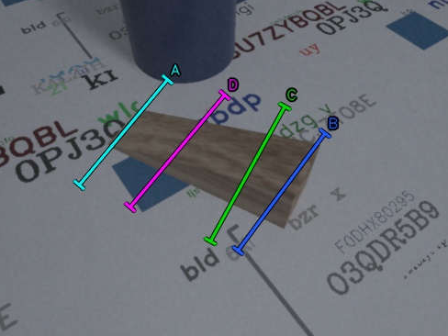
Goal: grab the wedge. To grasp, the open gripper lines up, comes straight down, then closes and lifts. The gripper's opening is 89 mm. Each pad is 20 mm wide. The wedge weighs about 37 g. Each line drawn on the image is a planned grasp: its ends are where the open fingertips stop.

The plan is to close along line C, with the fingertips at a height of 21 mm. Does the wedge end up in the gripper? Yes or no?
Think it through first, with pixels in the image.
Open fingertips: (210, 241) and (284, 106)
Way in: clear.
The fingers overlap it by 8 mm from their tips.
Width at the pads: 31 mm
Once gripped, the pads press on it head-on.
Weight: about 37 g
Center of mass: (228, 163), 14 mm horizontally from the middle of where it's gripped
The pads can hold that.
Answer: Yes
